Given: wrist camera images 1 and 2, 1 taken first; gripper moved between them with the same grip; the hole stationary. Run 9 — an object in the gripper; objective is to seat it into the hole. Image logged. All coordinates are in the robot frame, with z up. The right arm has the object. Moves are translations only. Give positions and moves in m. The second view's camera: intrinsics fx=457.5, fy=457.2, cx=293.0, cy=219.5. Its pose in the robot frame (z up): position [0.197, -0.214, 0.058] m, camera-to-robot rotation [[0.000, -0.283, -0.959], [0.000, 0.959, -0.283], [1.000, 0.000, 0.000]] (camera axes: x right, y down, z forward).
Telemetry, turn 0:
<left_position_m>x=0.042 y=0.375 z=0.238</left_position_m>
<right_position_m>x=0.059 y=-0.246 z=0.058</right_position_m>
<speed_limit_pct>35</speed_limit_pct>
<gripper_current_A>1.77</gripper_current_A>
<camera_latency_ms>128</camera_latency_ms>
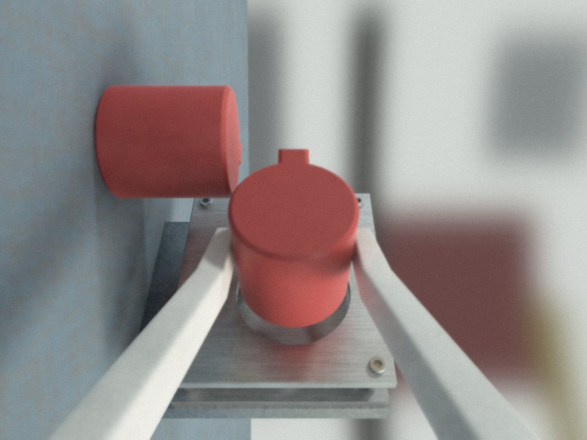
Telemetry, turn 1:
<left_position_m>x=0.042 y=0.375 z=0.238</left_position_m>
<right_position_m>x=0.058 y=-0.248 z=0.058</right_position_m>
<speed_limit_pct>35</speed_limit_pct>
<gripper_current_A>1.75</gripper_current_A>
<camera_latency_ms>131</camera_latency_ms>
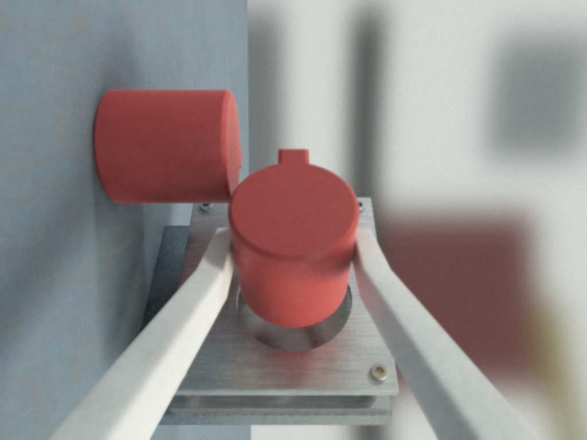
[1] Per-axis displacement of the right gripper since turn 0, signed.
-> x=-0.001 y=-0.002 z=0.000

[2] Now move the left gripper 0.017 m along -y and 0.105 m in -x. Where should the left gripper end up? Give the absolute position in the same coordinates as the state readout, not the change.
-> x=-0.063 y=0.358 z=0.238
